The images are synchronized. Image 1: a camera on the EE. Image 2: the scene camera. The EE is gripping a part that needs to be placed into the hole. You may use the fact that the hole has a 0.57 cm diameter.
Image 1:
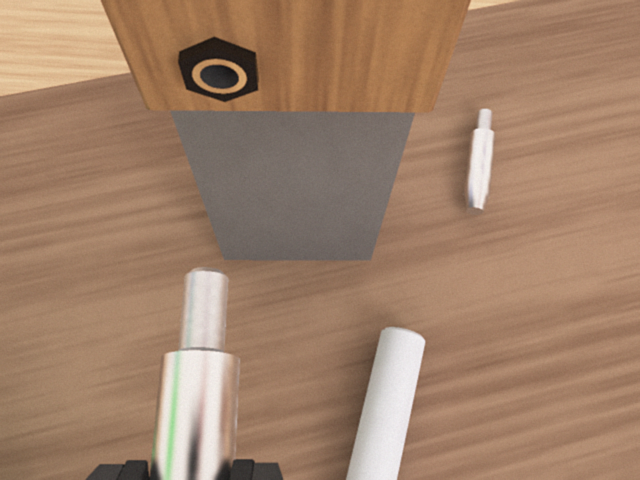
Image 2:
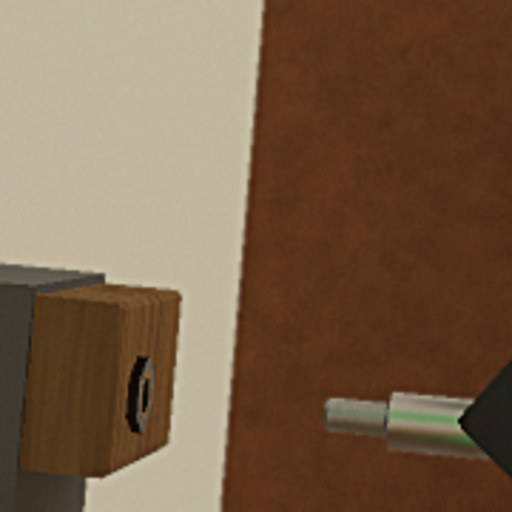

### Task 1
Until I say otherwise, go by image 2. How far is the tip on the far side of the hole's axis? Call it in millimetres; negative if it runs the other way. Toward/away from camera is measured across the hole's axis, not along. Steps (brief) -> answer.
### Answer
Image 2: tip at [324, 414], hole at [145, 395]
Image 1: tip at [206, 272], hole at [219, 76]
Let g be the gap along the axis, d the offset away from image 2's camera, and s the offset downward in image 2
s ≈ 0.0 mm
In image 2 it looks 29.7 mm out along the axis: 0.98 g + 0.2 d = 29.7
In image 1 it looks 0.1 mm across the axis (right is positive): 1.0 d + 0.07 s = 0.1
Solving: g = 30.3 mm, d = 0.1 mm
So: +0.1
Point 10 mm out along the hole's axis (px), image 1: [215, 135]
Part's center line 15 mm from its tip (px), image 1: [198, 392]
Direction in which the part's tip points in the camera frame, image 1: [-0.01, -0.93, 0.38]
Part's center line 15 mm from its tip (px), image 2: [415, 423]
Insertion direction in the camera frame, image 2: [-0.98, -0.06, 0.18]
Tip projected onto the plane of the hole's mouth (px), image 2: [145, 395]
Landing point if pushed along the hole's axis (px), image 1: [220, 76]

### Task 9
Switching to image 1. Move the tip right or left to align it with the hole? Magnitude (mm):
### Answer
0.1 mm left

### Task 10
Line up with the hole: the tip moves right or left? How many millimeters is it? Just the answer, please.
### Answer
0.1 mm left
